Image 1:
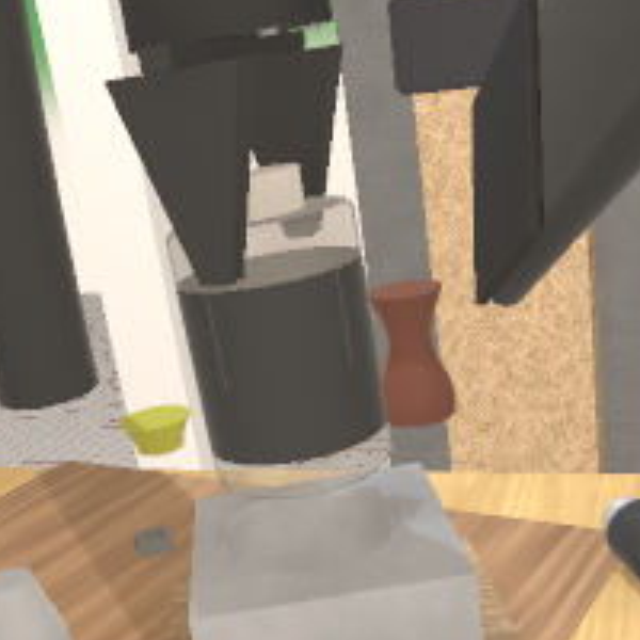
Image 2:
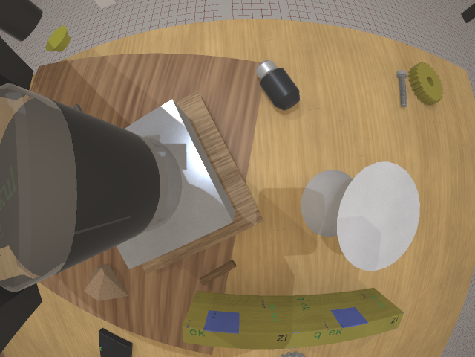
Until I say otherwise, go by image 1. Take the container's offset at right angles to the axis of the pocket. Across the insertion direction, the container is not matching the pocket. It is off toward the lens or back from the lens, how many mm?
Toward the lens, 1.0 mm.
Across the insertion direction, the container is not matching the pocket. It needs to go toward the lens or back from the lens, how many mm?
Back from the lens, 1.0 mm.
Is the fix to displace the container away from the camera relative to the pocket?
Yes
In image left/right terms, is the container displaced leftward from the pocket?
No
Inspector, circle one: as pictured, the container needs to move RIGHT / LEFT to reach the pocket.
Left
